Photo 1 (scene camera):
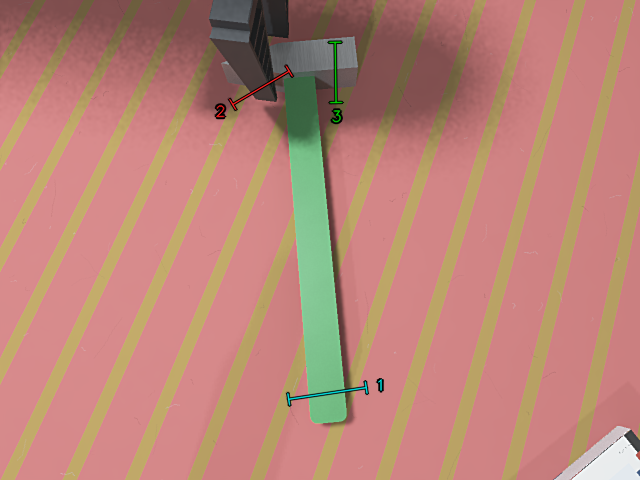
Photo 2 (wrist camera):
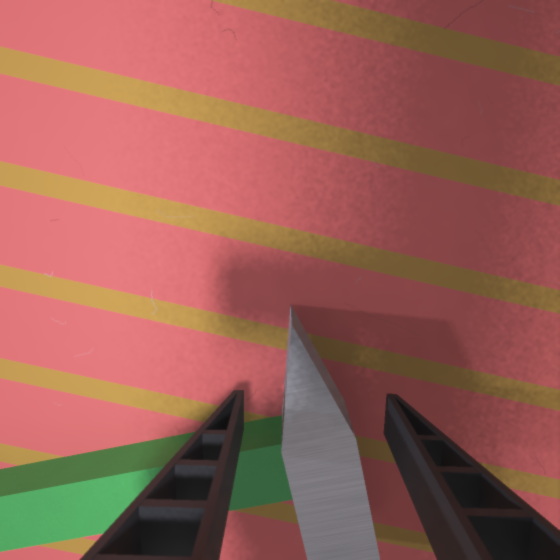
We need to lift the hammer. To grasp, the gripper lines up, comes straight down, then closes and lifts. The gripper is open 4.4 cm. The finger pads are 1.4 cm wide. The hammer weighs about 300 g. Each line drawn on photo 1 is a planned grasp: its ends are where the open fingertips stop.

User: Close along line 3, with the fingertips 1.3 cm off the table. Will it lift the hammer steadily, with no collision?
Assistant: Yes

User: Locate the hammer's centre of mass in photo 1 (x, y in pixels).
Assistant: (304, 88)
